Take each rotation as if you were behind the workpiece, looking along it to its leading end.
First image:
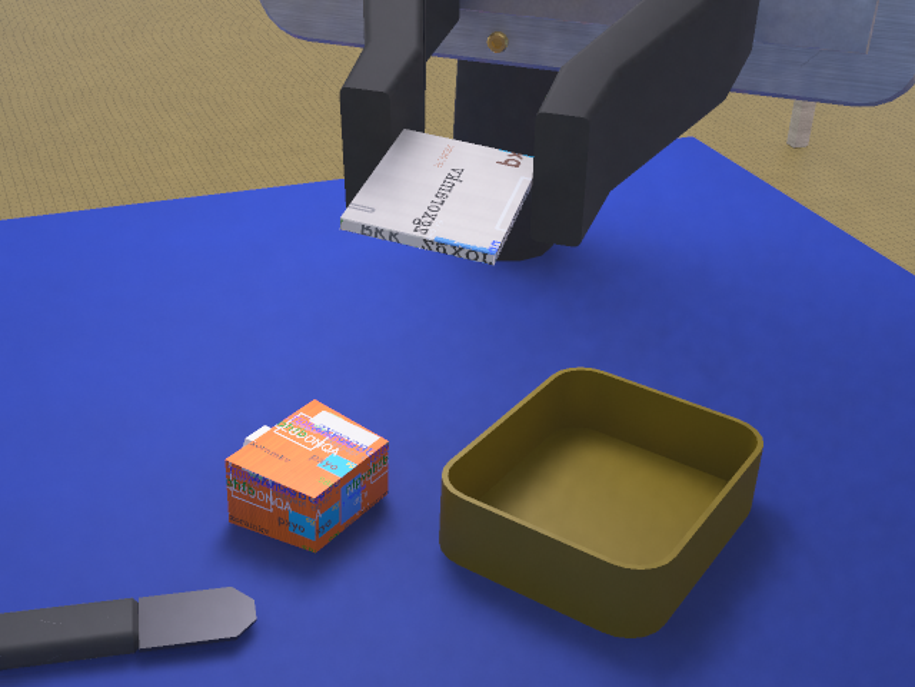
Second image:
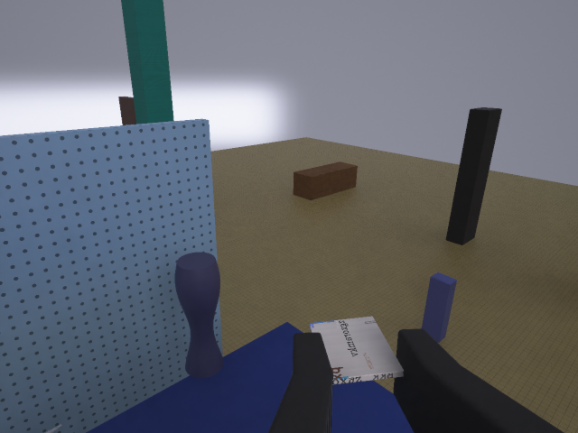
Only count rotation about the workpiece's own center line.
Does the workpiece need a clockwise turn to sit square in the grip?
Yes
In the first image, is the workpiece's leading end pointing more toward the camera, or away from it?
Toward
